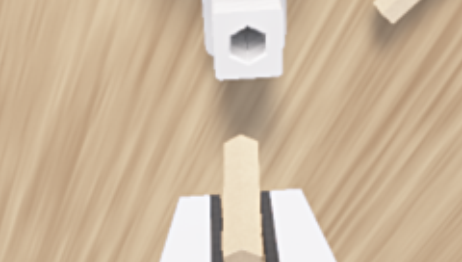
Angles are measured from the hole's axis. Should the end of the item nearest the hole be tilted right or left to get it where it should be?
left
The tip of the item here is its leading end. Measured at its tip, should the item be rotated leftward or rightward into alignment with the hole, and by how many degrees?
Leftward, 3°
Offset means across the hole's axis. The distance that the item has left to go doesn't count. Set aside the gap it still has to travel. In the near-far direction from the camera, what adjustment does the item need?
Move it nearer the camera.
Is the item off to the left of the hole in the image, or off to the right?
It's off to the left.
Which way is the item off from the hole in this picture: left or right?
left
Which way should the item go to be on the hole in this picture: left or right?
right
